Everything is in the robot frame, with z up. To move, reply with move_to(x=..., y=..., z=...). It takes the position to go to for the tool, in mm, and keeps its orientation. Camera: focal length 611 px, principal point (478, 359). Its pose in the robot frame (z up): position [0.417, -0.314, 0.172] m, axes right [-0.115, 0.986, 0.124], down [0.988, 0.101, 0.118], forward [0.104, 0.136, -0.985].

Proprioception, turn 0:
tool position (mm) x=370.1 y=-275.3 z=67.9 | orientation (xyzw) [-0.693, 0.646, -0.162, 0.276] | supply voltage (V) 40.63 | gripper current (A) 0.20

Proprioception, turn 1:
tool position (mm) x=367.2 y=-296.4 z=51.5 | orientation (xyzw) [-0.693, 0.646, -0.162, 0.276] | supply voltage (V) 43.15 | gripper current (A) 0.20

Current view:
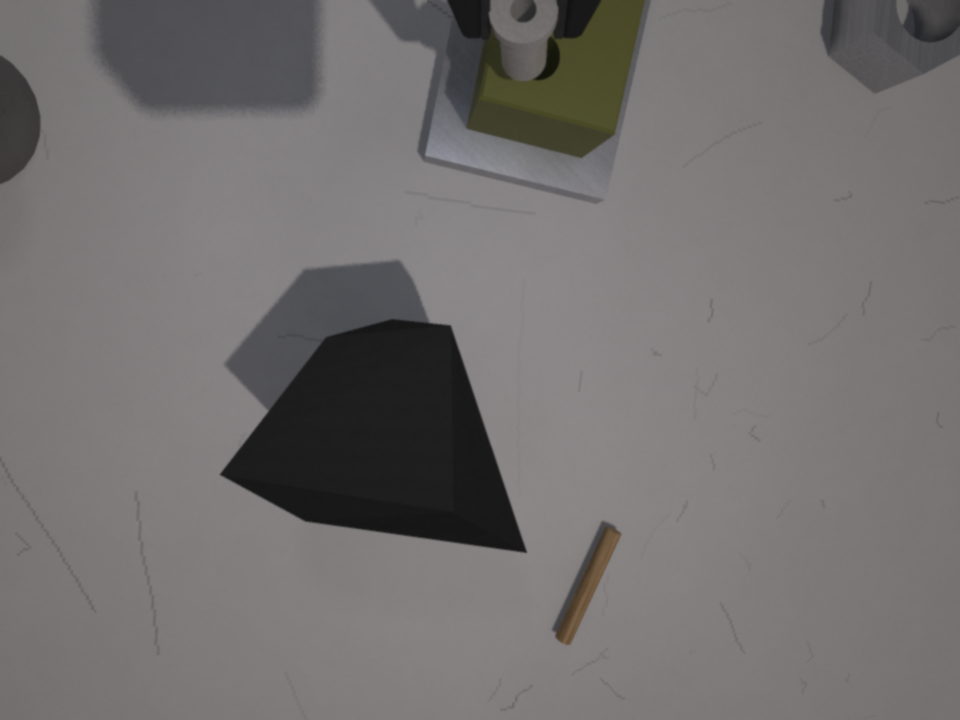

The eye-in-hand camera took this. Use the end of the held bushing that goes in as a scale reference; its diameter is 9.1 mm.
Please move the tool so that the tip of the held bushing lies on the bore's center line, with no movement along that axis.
move_to(x=363.3, y=-292.5, z=51.5)
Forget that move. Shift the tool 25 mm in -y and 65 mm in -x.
move_to(x=302.2, y=-321.4, z=51.5)
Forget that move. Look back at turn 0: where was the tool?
x=370.1 y=-275.3 z=67.9
